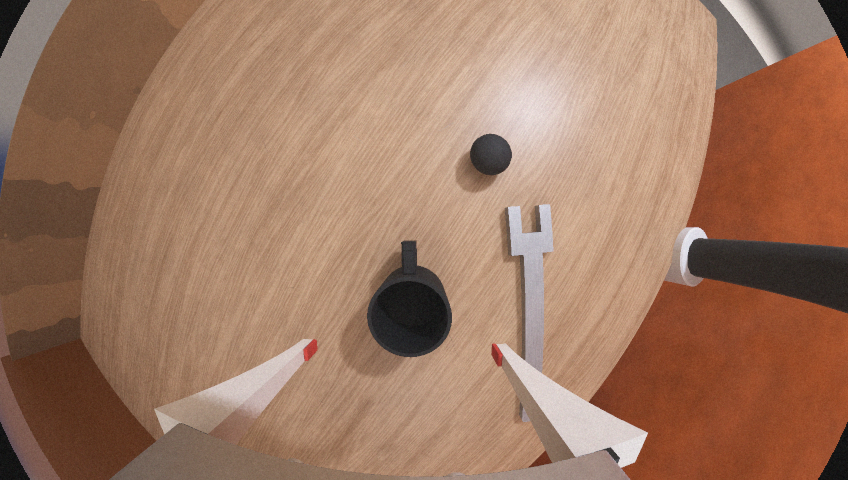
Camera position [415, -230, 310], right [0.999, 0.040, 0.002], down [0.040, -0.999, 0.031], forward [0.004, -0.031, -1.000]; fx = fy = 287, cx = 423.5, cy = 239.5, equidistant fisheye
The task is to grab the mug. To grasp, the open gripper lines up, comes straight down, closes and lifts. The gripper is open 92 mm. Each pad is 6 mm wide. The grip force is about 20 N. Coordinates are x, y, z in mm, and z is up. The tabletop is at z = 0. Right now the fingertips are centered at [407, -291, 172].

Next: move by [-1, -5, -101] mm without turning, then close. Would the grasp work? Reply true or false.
true

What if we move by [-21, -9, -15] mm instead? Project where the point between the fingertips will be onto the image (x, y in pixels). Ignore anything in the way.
[367, 350]

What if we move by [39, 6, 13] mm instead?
[483, 349]
